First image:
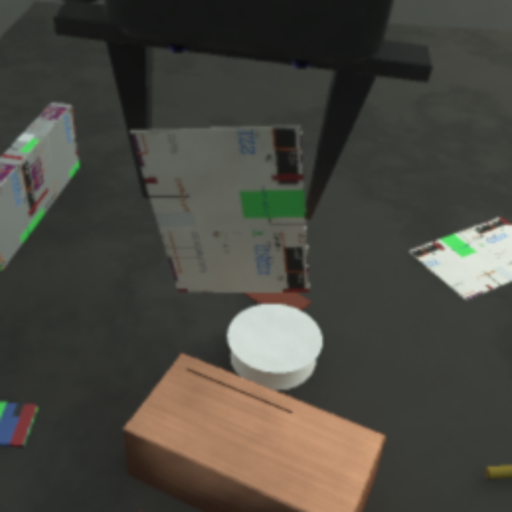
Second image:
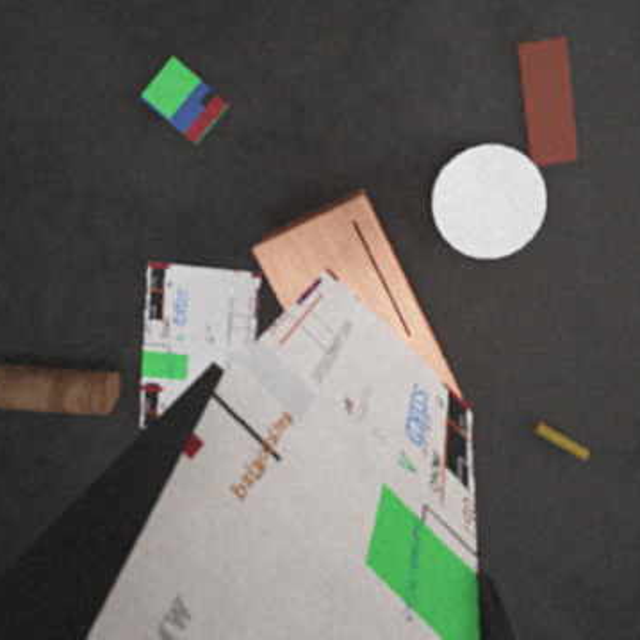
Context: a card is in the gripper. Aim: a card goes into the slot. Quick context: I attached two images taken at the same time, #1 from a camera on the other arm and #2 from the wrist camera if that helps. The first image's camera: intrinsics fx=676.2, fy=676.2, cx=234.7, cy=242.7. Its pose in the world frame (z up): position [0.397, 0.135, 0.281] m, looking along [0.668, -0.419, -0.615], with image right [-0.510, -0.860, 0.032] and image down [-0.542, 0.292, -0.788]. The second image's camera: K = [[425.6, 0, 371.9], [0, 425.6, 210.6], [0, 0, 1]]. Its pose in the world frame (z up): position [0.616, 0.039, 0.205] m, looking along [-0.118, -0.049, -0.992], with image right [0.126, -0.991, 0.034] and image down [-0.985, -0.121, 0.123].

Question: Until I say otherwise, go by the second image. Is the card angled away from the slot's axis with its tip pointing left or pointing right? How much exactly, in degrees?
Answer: 14° right

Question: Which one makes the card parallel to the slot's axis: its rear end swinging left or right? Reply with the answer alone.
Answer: right

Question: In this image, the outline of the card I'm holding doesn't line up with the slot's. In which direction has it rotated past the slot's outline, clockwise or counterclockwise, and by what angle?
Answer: Counterclockwise, 21°.

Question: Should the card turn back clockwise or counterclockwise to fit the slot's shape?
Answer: clockwise
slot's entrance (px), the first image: (237, 390)
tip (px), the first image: (242, 291)
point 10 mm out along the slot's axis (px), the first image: (238, 375)
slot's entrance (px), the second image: (382, 279)
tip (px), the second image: (398, 338)
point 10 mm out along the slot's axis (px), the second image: (383, 287)
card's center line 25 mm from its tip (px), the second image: (381, 393)
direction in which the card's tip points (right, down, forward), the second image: [0.20, -0.18, 0.96]
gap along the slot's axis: 60.0 mm
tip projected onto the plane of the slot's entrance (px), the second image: (384, 277)
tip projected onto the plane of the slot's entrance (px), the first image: (237, 387)

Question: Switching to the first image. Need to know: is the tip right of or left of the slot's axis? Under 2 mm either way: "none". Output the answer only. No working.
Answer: none
